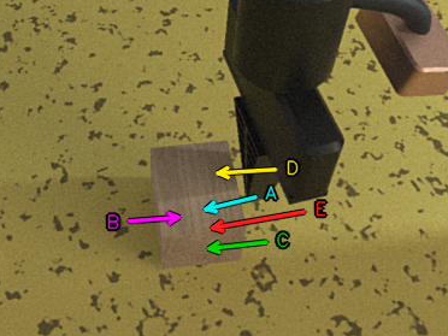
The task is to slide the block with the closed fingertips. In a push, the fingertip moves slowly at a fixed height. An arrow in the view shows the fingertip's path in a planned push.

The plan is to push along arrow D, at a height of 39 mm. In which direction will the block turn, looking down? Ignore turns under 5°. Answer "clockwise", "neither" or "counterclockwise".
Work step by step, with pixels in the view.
The push goes from [275, 169] to [218, 173].
In the view, it goes mostly left.
The center of mass is at [195, 204]. Projected to the push's height, it's at [196, 191].
The push's line passes above the center of mass.
Pushing left, above the center of mass, turns it counterclockwise.
Answer: counterclockwise
